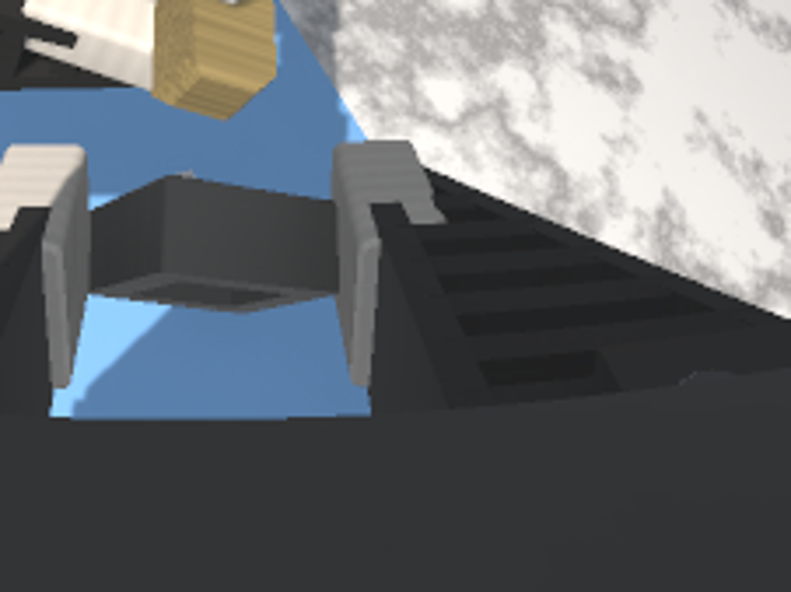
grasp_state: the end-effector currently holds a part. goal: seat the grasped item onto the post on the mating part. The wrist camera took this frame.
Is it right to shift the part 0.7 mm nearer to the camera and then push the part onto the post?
Not yet. Swing the part's back end 2 deg to the right and 14 deg nearer to the camera, pivoting on its leading end. Then make that move, and push it straight on.

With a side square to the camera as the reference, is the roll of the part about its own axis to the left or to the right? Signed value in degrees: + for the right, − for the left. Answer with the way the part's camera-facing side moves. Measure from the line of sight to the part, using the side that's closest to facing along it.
27

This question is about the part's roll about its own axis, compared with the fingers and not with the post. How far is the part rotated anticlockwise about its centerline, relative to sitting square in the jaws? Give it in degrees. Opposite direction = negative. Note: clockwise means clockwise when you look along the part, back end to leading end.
-28
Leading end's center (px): (211, 206)
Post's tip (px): (213, 99)
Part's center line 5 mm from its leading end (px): (209, 255)
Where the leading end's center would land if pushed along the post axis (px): (212, 103)
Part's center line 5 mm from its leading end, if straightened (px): (211, 252)
